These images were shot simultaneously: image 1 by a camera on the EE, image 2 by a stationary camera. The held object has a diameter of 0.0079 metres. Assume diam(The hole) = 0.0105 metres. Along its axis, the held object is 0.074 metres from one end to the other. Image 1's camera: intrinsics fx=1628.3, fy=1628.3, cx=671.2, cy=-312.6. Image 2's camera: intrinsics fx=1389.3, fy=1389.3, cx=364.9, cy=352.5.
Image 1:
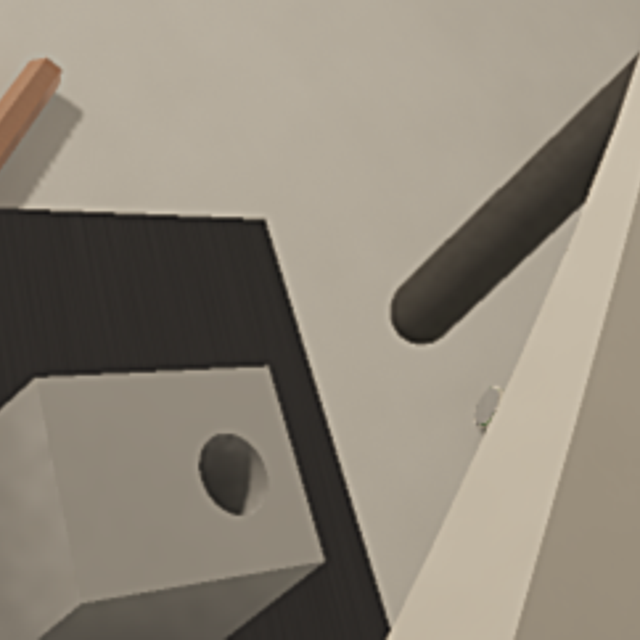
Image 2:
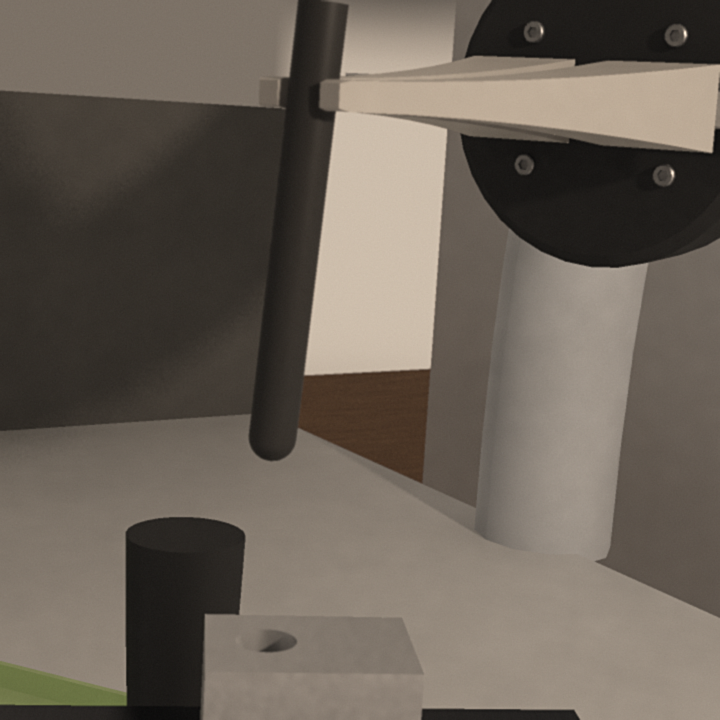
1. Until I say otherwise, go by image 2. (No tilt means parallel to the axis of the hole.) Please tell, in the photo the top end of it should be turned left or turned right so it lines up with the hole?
left
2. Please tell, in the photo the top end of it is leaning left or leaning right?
right
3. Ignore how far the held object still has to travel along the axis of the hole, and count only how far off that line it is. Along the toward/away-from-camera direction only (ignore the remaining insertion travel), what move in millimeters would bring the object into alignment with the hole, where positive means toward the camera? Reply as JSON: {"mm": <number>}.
{"mm": -1.1}
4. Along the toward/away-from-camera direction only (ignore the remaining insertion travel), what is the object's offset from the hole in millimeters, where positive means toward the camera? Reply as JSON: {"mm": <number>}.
{"mm": 1.1}
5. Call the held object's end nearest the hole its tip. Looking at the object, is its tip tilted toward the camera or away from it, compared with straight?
away
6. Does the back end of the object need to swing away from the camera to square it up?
Yes
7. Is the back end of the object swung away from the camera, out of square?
No
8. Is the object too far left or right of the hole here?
left
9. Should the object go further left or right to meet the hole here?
right
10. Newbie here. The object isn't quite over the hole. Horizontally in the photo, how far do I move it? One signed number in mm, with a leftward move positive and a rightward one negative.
-0.9 mm
